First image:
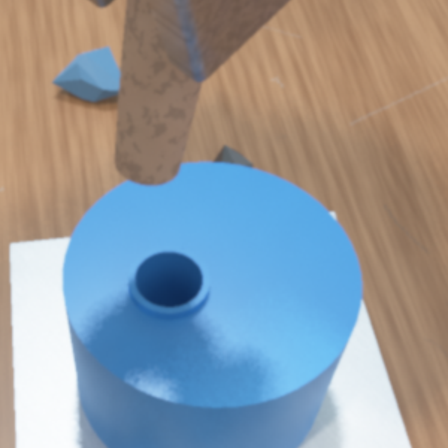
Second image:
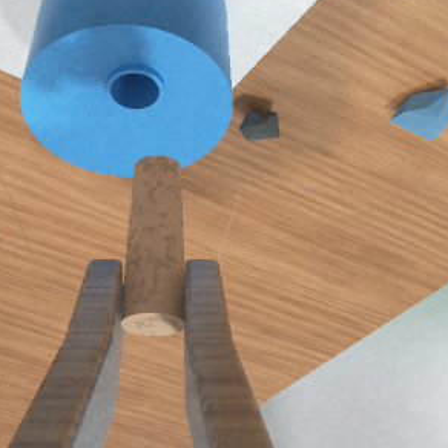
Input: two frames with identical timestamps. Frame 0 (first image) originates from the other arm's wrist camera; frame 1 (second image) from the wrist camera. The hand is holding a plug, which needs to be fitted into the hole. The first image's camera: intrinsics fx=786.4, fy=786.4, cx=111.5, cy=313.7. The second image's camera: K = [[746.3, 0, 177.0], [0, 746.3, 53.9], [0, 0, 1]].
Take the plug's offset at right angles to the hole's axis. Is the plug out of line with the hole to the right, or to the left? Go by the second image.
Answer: right
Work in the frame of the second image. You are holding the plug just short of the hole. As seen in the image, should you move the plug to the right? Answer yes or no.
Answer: No
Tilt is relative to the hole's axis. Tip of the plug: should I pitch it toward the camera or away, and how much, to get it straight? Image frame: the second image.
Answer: Away, 9°
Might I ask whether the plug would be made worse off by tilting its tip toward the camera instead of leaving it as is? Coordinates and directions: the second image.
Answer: Yes
